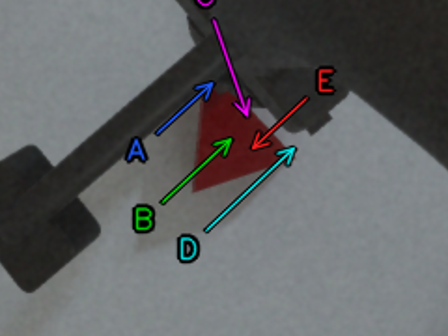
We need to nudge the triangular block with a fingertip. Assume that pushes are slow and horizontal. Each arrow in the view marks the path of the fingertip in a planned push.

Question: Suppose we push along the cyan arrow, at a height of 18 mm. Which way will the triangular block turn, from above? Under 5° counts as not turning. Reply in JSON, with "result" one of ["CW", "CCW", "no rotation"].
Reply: {"result": "CCW"}
